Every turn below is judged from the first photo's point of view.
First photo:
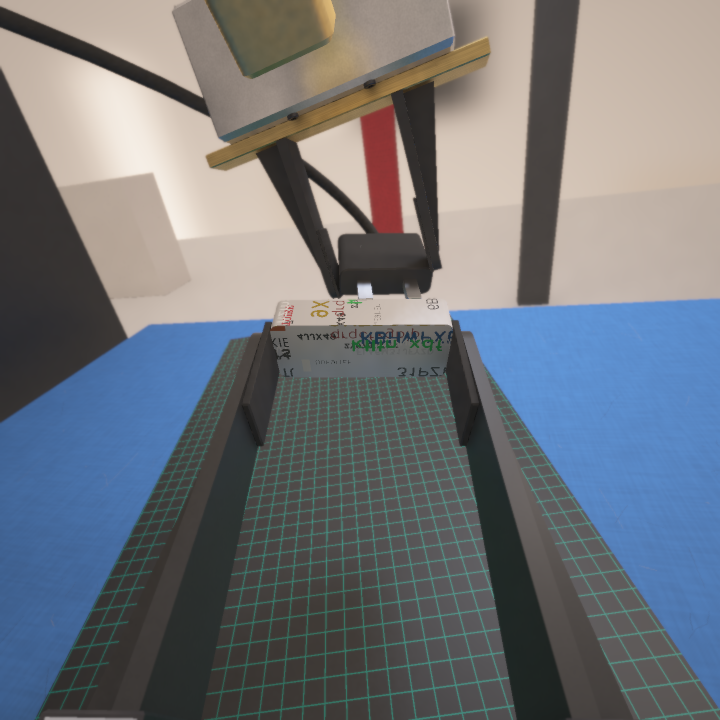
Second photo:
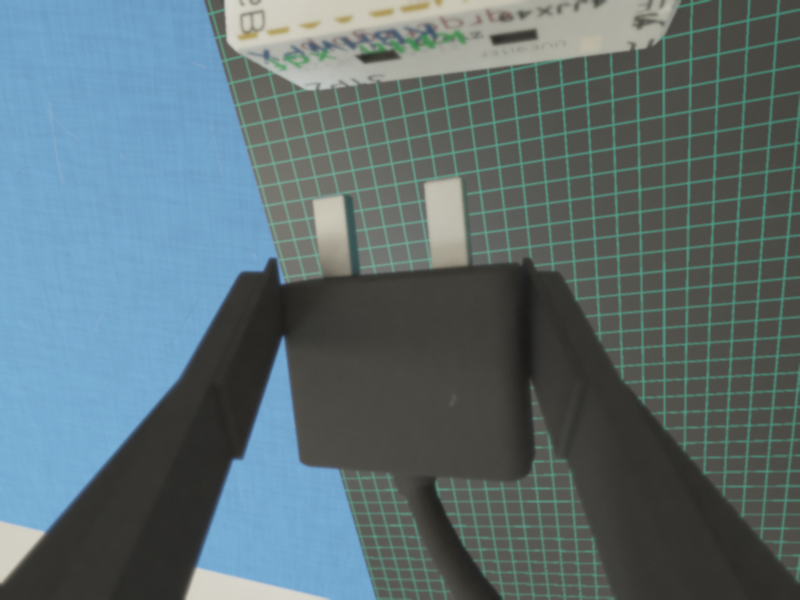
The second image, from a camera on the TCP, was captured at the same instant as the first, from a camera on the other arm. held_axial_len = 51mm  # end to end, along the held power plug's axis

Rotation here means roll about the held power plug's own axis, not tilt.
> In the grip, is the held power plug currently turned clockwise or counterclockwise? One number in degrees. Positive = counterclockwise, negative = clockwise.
-21

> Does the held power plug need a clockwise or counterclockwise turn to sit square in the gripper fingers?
Counterclockwise
